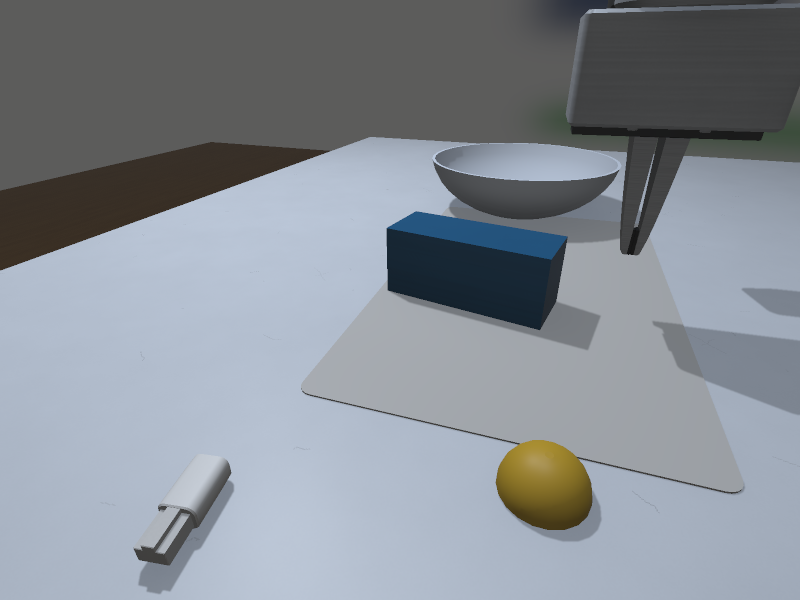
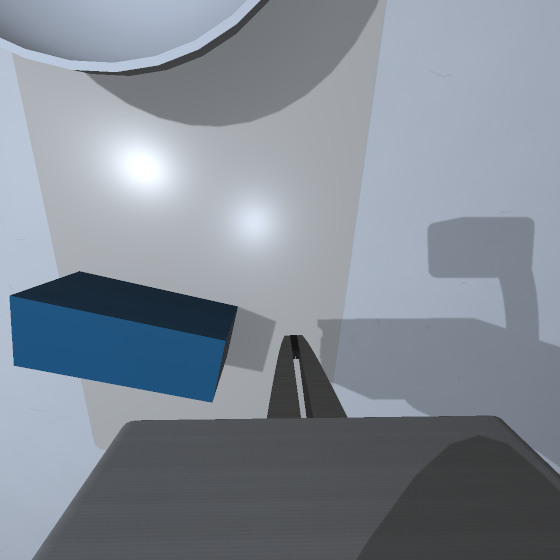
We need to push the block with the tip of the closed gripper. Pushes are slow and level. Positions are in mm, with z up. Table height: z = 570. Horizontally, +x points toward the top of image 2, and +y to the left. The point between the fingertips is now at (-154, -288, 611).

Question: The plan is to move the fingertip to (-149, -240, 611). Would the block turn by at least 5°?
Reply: No

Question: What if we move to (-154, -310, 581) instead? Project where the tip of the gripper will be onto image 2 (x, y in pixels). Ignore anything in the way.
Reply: (322, 315)

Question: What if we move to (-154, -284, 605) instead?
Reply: (286, 333)

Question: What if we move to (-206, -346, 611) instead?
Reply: (383, 409)

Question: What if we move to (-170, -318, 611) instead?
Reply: (344, 360)

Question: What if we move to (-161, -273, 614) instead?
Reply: (268, 351)

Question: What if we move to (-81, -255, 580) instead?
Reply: (238, 204)

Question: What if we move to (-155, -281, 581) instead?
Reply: (280, 317)
